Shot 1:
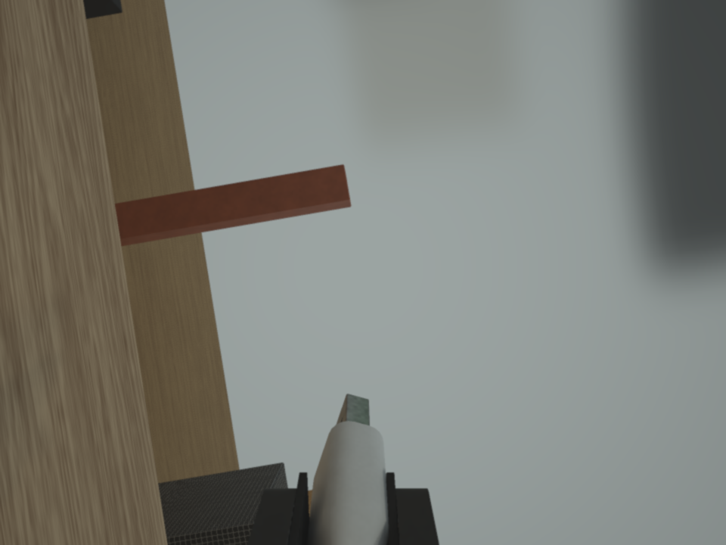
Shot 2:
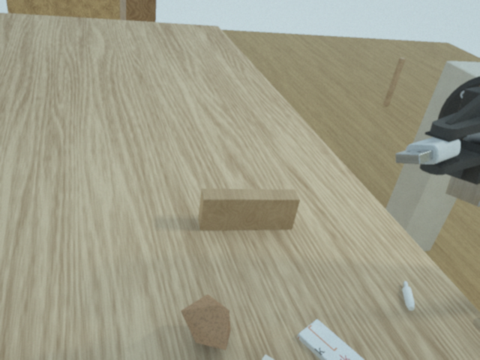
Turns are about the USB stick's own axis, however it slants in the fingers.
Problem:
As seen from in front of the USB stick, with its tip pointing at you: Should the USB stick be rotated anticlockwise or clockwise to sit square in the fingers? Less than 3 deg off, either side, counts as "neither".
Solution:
Clockwise
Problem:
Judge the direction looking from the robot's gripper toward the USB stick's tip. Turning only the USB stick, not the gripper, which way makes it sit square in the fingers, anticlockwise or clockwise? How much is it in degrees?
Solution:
18 deg anticlockwise
